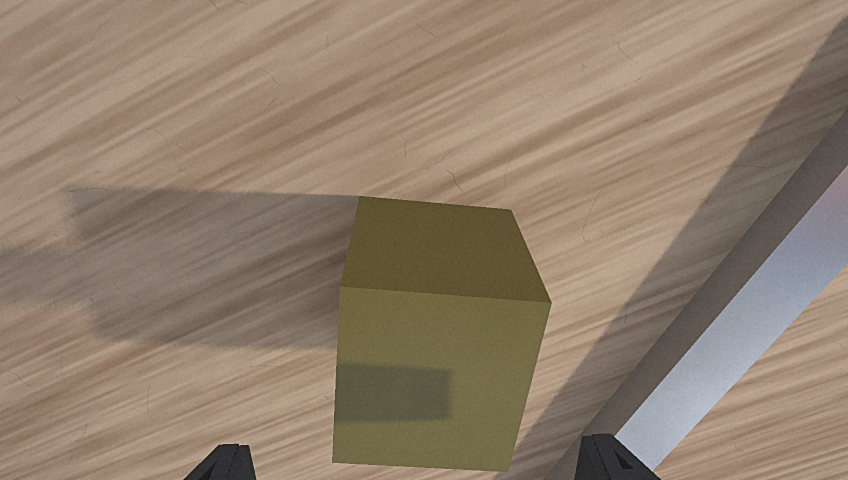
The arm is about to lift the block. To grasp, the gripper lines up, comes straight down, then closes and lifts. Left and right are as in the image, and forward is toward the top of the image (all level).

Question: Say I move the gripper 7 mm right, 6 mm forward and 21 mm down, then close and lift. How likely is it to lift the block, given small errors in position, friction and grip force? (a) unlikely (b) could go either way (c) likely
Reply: b

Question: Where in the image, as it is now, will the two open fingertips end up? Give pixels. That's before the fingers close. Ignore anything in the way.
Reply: [307, 374] and [586, 367]
